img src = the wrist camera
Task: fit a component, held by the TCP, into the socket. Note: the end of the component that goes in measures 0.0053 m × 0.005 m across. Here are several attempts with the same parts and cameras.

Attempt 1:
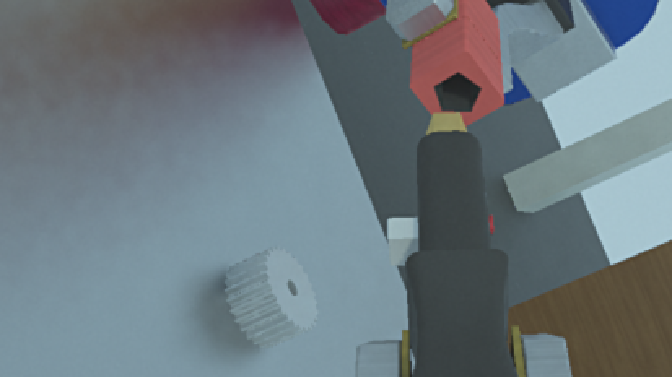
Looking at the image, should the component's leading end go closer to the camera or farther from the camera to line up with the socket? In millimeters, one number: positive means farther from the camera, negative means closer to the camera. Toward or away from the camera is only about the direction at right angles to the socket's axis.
1.5
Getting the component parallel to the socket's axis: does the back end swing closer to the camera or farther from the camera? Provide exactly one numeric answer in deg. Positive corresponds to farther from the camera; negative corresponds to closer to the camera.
0
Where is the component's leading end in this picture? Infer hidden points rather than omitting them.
(446, 127)
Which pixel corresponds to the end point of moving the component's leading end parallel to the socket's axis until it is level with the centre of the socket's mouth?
(447, 83)
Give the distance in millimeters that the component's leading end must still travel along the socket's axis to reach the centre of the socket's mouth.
10.7 mm

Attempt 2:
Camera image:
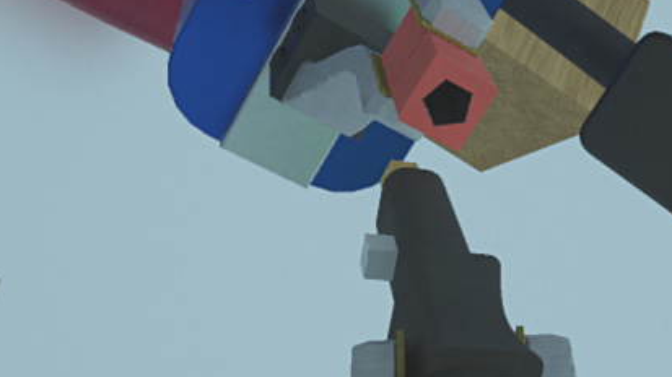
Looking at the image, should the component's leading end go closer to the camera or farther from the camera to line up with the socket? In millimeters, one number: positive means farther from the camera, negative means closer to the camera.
-7.2
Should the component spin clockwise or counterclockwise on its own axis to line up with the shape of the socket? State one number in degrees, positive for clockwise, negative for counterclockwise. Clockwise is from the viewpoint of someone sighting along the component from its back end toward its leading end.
21
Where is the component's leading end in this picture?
(400, 176)
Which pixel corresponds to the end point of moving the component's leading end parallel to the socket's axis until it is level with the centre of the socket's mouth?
(400, 175)
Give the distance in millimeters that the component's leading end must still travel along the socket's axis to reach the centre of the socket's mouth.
0.5 mm

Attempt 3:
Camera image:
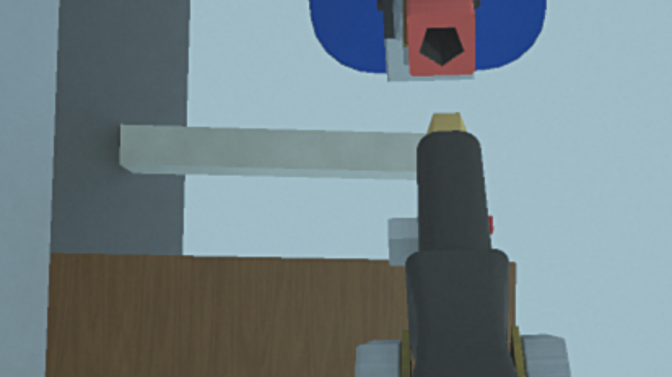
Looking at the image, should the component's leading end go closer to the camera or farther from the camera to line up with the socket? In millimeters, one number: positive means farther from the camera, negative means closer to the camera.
0.0
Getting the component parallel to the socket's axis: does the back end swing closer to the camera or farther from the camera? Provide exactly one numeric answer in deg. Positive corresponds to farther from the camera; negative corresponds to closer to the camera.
0
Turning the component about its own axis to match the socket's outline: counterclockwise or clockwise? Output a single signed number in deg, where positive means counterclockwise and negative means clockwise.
0
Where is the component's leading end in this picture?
(446, 127)
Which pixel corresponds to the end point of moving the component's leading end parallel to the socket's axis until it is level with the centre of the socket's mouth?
(441, 45)
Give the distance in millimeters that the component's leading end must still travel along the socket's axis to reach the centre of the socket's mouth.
21.6 mm

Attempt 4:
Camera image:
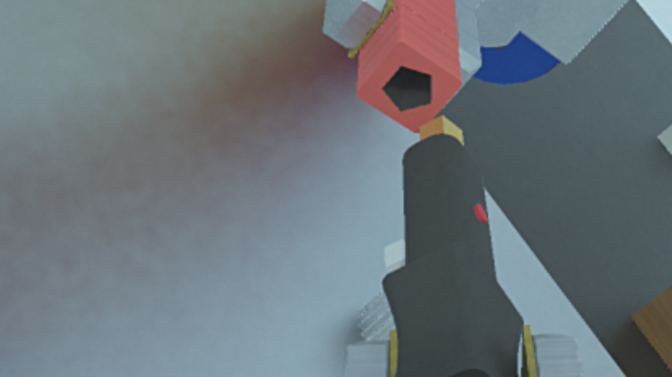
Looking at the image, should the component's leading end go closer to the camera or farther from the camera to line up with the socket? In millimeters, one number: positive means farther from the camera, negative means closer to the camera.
-6.2
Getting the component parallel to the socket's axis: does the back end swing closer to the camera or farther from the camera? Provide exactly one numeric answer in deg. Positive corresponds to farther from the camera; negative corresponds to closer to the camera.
1
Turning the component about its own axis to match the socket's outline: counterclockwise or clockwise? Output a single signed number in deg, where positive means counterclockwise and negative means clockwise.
23
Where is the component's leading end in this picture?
(439, 133)
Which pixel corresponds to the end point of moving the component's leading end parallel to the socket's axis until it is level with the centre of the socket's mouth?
(439, 131)
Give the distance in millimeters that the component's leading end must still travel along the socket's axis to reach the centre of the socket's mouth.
0.4 mm

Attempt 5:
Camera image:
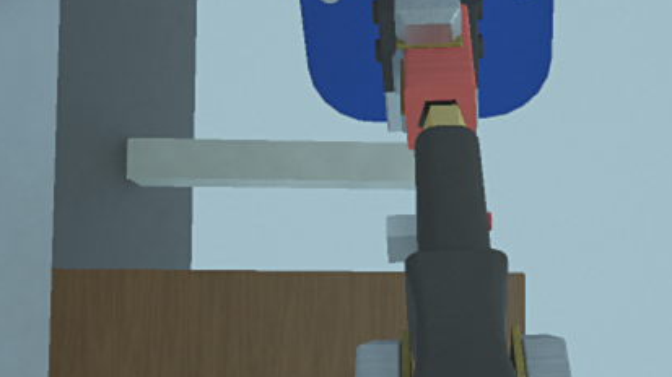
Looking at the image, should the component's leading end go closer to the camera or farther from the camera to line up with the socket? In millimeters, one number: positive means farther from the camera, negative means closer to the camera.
4.4
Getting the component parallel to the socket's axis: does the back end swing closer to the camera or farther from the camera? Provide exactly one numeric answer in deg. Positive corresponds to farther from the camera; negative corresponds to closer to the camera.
-2
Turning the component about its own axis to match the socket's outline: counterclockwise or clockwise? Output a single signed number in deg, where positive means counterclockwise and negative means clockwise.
1
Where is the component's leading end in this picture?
(444, 120)
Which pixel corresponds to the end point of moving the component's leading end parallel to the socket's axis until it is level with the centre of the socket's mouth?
(442, 88)
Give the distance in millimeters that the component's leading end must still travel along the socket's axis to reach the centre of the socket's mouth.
7.8 mm

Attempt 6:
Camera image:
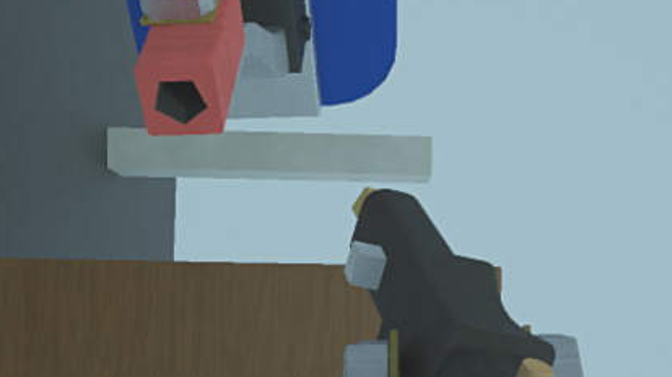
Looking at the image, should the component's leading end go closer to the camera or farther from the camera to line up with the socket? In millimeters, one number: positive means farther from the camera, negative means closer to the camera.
-9.8
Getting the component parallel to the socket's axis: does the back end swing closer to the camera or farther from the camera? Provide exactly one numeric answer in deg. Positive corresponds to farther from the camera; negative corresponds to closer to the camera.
18
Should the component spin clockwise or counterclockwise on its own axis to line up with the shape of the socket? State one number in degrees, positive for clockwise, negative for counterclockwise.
-22
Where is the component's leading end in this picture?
(372, 204)
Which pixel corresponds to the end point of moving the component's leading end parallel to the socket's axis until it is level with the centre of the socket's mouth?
(372, 200)
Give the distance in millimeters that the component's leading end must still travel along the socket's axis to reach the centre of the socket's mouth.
1.0 mm
